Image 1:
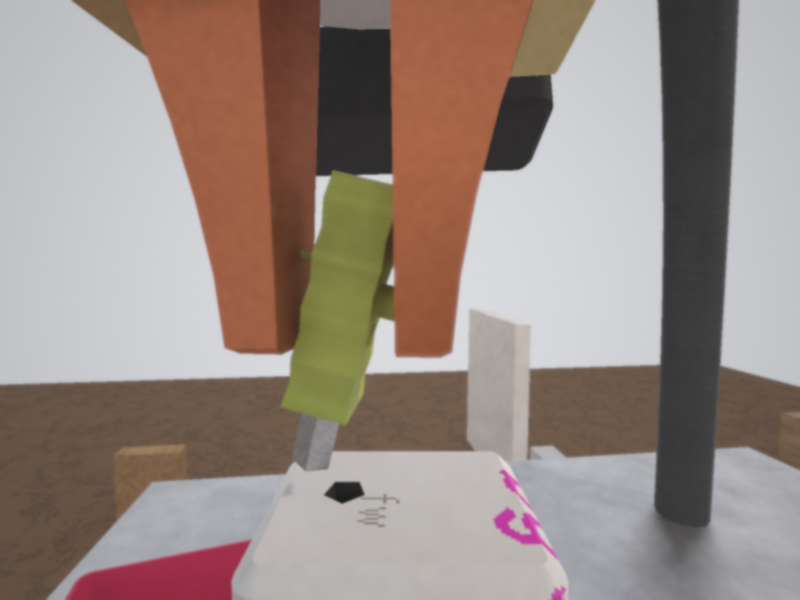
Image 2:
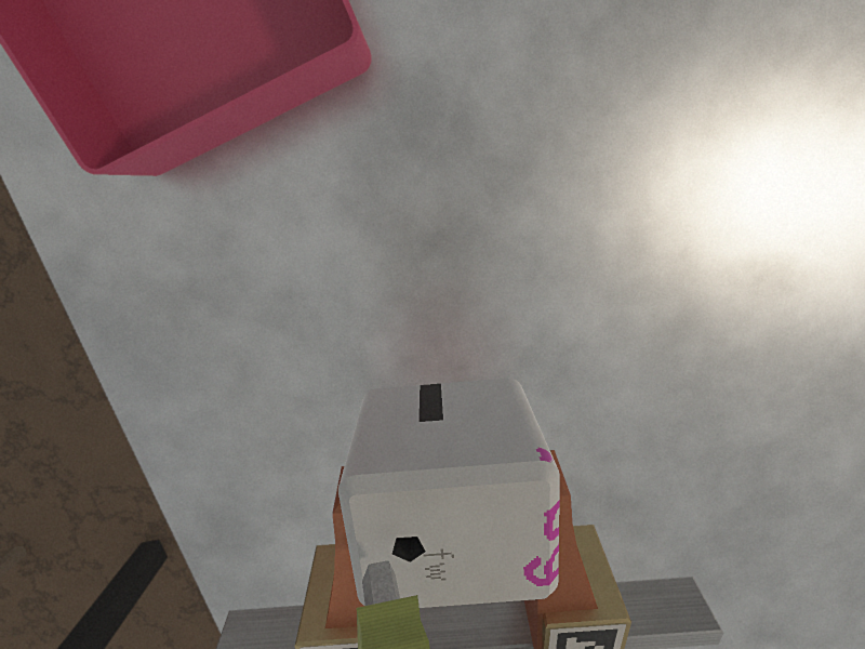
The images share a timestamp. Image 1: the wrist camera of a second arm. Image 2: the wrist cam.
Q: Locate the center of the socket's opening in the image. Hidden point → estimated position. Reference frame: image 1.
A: (345, 491)
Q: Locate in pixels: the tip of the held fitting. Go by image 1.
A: (311, 461)
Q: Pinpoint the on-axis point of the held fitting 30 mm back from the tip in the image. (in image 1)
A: (367, 211)
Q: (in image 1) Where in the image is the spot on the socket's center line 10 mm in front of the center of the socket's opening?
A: (343, 410)
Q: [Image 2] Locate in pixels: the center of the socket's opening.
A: (408, 548)
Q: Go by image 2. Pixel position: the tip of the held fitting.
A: (378, 572)
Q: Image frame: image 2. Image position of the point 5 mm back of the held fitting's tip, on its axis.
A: (384, 606)
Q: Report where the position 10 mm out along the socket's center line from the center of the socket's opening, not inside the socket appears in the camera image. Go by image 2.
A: (405, 613)
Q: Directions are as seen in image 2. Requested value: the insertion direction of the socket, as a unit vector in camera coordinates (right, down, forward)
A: [-0.01, -0.33, 0.94]
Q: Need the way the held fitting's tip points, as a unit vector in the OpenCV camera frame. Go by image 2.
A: [-0.25, -0.35, 0.90]
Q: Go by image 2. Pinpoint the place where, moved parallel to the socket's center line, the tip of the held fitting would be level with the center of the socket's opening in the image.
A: (381, 550)
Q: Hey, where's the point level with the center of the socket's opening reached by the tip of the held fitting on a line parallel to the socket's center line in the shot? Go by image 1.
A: (312, 490)
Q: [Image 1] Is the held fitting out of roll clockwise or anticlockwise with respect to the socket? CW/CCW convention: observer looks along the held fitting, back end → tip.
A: Clockwise
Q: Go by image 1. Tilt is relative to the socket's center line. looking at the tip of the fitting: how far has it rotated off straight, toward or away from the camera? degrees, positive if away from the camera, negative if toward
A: +5.4°
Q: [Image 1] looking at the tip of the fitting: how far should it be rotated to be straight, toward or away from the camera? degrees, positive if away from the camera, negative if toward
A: -5.4°
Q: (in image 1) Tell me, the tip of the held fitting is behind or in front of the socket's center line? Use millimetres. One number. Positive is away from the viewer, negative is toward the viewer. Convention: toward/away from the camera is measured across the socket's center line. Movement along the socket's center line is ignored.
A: 1
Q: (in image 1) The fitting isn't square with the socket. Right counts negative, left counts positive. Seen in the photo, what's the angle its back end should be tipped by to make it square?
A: 12.7°
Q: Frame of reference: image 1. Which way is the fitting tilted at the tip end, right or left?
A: Left
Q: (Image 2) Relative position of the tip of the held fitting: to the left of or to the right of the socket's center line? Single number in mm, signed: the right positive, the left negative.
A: -4
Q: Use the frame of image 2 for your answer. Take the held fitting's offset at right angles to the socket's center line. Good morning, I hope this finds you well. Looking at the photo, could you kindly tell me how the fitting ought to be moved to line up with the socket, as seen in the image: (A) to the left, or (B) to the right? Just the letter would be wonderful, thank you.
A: B
